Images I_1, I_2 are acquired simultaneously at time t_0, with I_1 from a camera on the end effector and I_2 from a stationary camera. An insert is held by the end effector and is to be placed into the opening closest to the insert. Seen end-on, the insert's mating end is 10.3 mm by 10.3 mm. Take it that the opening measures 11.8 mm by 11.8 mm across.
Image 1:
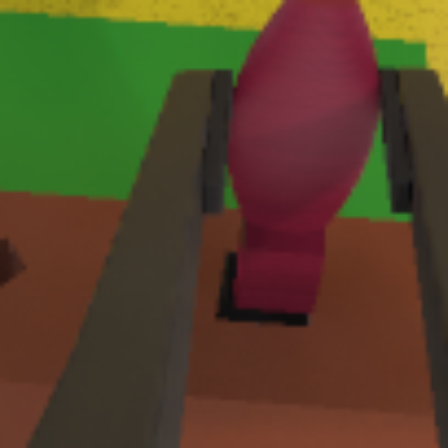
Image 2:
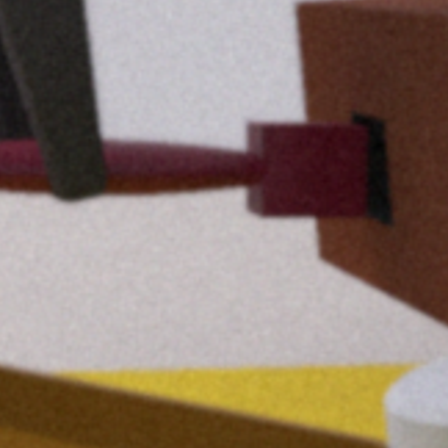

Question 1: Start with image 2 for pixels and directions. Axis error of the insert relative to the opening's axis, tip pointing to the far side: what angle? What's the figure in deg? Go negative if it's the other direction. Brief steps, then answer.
If it were straight, the insert would be seen about 73° from end-on
It's seen about 77° from end-on
Its rear end leans 77 - 73 = 4° to the far side, so its tip points to the near side
Answer: -4

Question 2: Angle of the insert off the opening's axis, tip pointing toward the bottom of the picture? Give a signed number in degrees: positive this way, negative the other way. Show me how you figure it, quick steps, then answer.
Tip at (356, 169)
30 mm back along its center line: (86, 167)
If it were straight, that would be at (91, 202)
The difference has a component of 35.8 px toward the top of the picture
At about 9.27 px/mm, that's 35.8 / 9.27 = 3.9 mm
Its rear end leans asin(3.9 / 30) = 7° that way, so its tip points toward the bottom of the picture
Answer: 7

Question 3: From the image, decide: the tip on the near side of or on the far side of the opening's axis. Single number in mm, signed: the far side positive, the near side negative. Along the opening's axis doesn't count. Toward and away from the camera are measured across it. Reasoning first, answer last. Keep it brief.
Image 2: tip at (356, 169), opening at (372, 168)
Image 1: tip at (274, 279), opening at (266, 287)
Let g be the gap along the axis, d the offset away from image 2's camera, and s the offset downward in image 2
s ≈ -0.1 mm
In image 2 it looks 1.8 mm out along the axis: 0.95 g + 0.3 d = 1.8
In image 1 it looks 1.1 mm across the axis (right is positive): 0.99 d - 0.11 s = 1.1
Solving: g = 1.5 mm, d = 1.1 mm
Answer: 1.1
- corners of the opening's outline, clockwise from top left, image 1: (227, 252), (312, 258), (307, 325), (217, 318)
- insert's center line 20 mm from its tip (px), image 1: (293, 174)
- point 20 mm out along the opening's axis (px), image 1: (272, 169)
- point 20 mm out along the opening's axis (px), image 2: (199, 190)
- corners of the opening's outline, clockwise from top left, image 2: (351, 112), (384, 121), (393, 226), (360, 212)
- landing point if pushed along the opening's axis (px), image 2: (369, 167)
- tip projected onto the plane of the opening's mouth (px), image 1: (274, 287)

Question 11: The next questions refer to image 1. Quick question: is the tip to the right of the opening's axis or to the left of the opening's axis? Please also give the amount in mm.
right, 1.1 mm
